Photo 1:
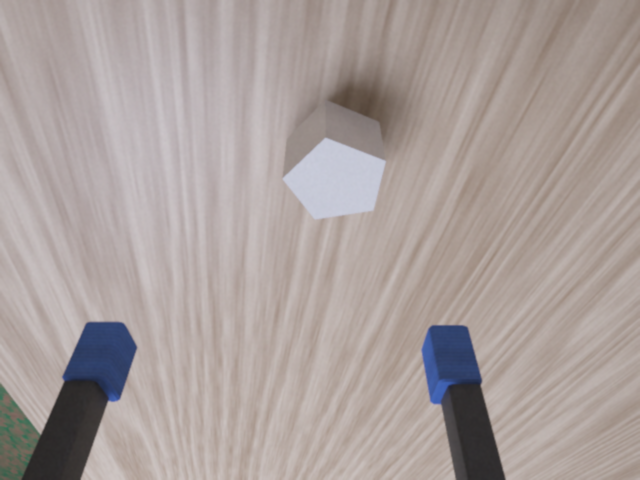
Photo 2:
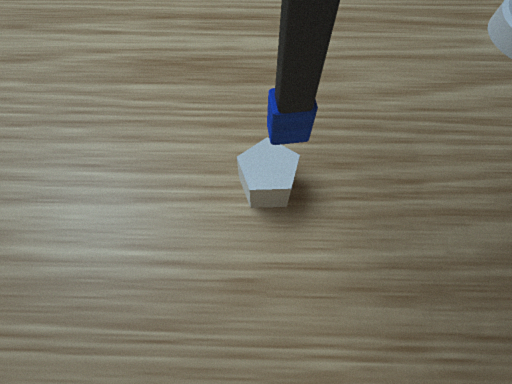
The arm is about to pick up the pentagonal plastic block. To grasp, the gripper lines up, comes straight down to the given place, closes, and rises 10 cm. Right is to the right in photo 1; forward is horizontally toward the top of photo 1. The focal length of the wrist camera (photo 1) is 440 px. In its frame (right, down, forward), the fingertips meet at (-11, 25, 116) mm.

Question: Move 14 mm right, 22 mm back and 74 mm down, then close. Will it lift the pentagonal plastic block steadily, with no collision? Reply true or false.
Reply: false

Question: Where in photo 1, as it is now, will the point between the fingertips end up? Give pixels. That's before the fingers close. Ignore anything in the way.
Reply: (328, 210)

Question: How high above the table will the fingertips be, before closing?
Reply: 17 mm

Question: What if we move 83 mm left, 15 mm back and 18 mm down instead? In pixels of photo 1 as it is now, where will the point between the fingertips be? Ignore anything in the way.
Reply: (25, 311)

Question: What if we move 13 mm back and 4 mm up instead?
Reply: (280, 373)

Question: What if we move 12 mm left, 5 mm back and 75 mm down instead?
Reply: (263, 175)

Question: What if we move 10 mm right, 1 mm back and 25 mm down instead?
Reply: (315, 267)

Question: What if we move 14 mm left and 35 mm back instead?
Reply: (243, 395)

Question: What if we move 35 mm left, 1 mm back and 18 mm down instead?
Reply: (162, 285)
